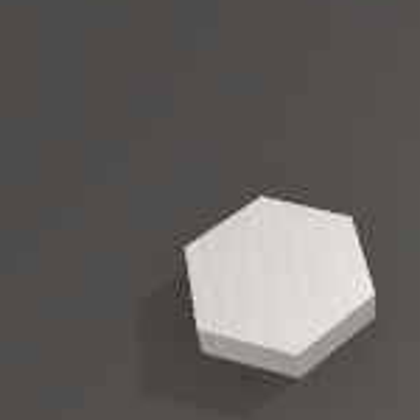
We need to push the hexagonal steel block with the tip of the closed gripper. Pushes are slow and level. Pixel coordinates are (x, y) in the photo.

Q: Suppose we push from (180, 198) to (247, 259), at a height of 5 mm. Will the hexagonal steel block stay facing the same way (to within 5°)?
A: Yes.
